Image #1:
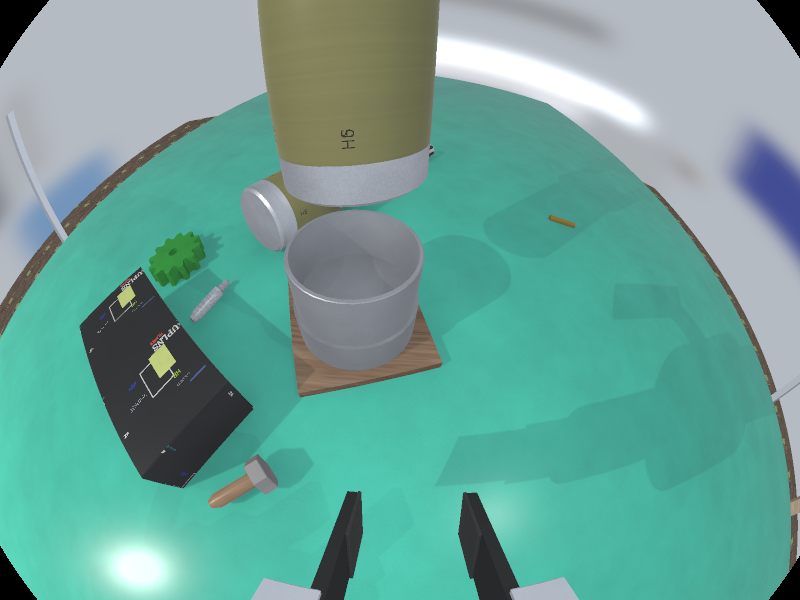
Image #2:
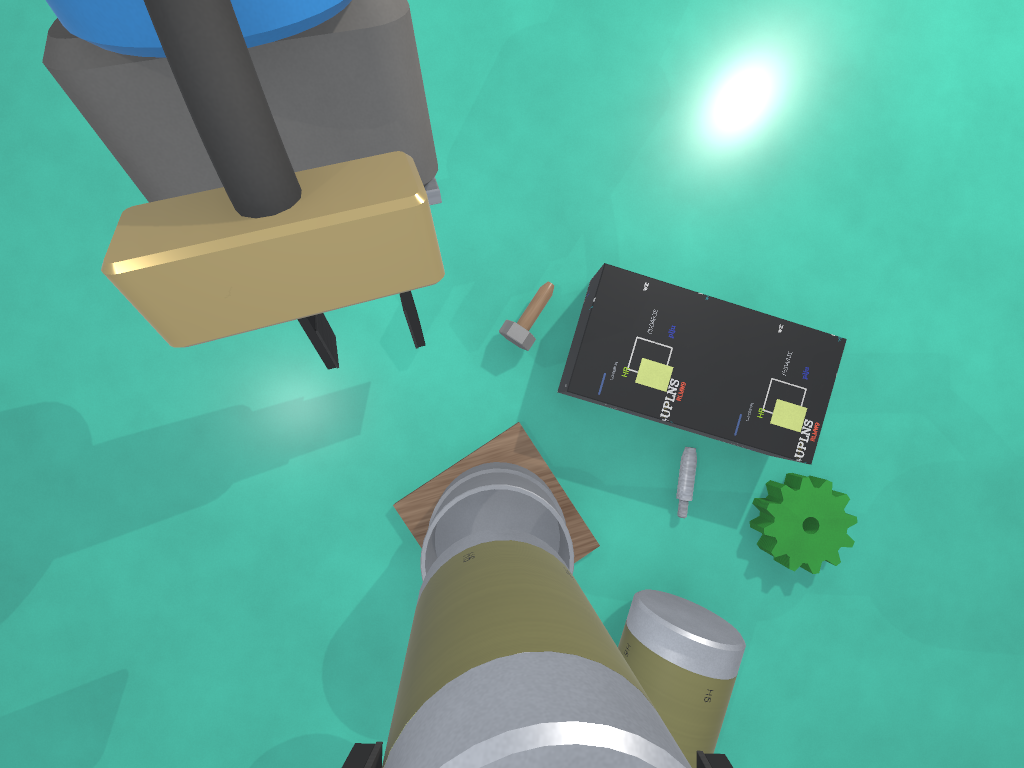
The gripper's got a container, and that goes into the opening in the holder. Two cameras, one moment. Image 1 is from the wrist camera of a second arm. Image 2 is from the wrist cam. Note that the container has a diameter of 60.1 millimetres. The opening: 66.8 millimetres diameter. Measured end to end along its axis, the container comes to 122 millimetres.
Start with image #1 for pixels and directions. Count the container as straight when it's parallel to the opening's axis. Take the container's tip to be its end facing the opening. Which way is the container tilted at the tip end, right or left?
Right
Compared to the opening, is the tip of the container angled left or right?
Right.
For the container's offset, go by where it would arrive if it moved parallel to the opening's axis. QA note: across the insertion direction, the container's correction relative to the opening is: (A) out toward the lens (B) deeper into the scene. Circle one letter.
A
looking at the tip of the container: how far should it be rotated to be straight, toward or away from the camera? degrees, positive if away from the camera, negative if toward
+1.9°
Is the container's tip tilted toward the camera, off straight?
Yes.
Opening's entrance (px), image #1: (353, 248)
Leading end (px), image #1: (355, 173)
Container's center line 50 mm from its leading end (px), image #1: (349, 56)
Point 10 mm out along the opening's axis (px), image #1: (353, 232)
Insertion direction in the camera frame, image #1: [-0.10, 0.61, 0.78]
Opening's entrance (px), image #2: (498, 561)
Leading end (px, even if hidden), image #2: (497, 606)
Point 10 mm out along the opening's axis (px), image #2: (498, 569)
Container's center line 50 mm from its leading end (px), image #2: (512, 687)
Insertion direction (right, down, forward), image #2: [-0.05, 0.01, 1.00]
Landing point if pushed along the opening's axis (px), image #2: (497, 568)
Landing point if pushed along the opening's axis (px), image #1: (356, 244)
